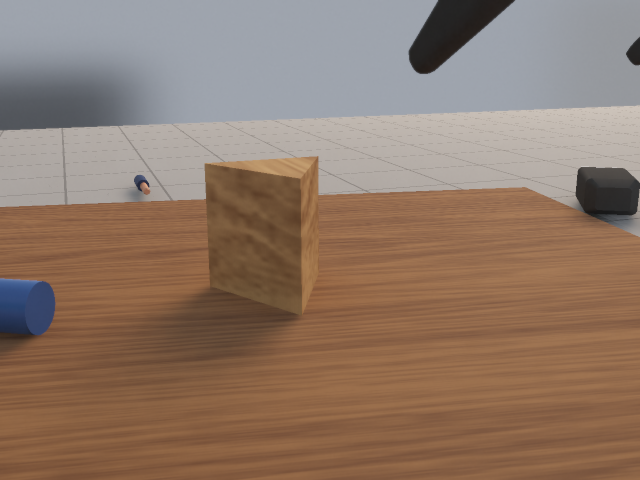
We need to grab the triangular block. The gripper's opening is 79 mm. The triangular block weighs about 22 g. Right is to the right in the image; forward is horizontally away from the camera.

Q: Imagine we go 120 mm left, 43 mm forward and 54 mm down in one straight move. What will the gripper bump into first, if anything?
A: The triangular block
